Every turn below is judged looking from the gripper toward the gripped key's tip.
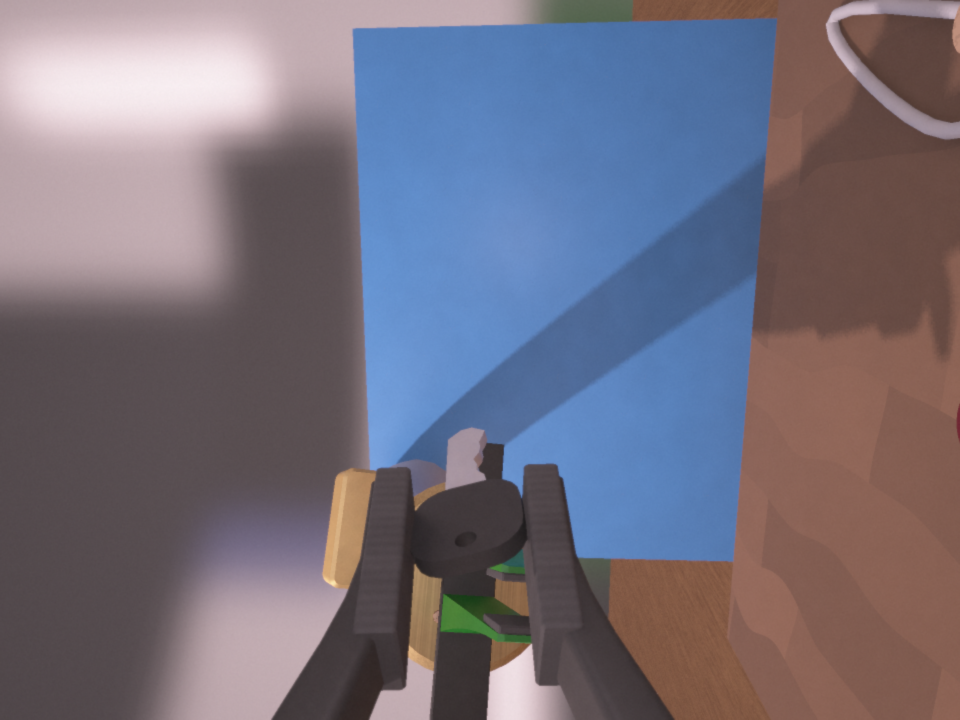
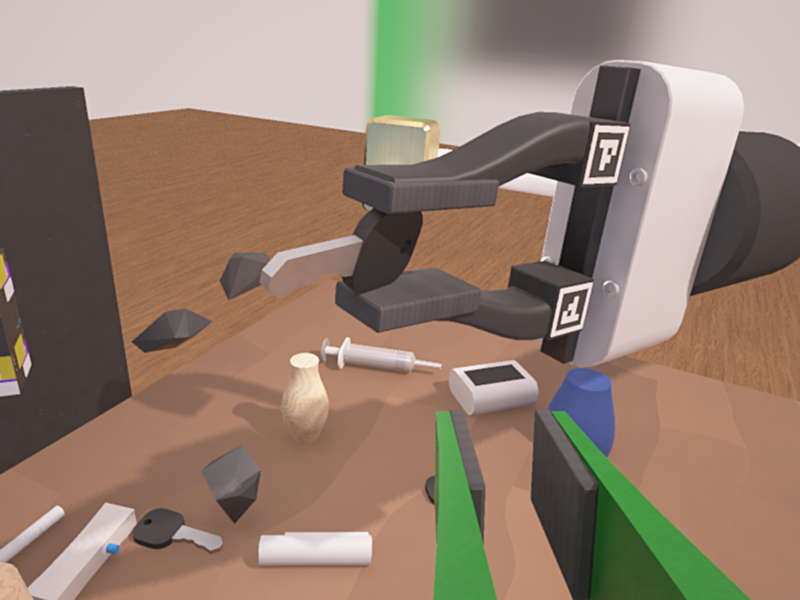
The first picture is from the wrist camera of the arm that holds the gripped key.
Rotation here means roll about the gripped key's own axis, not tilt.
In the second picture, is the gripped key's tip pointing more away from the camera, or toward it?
toward
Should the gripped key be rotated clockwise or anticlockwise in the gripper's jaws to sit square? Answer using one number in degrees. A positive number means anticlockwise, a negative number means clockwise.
-14.9
